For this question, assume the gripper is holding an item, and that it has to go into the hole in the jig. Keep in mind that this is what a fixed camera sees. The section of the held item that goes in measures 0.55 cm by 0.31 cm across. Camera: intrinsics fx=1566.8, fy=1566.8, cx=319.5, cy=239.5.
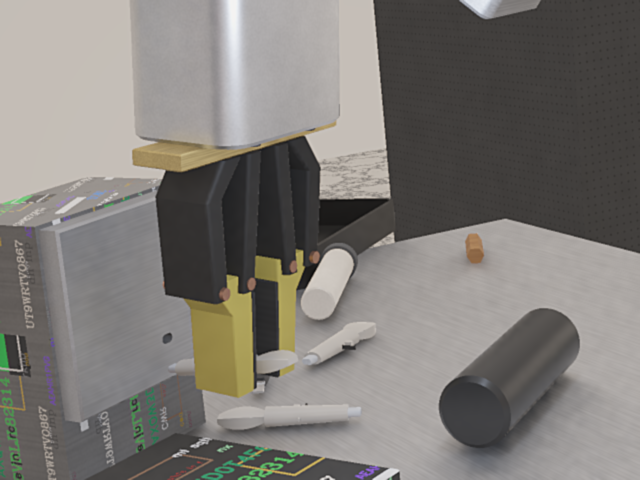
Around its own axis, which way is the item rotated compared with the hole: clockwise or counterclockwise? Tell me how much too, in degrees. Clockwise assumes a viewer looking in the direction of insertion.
Clockwise, 1 degree
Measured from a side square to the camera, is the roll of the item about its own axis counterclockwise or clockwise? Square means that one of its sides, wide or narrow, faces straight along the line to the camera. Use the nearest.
Counterclockwise
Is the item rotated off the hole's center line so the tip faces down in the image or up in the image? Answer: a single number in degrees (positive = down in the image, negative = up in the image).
8
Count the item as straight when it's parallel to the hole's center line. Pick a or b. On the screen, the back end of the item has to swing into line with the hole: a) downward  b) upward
a
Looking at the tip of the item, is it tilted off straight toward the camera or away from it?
Away
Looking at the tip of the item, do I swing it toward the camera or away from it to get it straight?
Toward
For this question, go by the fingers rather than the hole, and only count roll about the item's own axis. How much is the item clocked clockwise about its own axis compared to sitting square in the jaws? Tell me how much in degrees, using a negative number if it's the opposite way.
0
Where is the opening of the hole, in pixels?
(167, 338)
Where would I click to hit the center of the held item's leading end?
(171, 368)
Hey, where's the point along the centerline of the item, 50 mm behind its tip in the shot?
(274, 361)
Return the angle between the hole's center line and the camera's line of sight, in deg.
51 degrees
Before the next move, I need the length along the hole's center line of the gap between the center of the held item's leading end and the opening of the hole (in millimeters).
3.0 mm
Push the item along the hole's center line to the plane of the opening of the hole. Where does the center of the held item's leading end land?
(165, 367)
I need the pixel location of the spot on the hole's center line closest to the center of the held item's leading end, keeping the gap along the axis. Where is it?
(173, 338)
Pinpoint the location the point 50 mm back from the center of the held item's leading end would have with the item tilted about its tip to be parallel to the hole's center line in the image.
(277, 380)
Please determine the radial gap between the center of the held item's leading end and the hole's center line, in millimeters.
11.5 mm
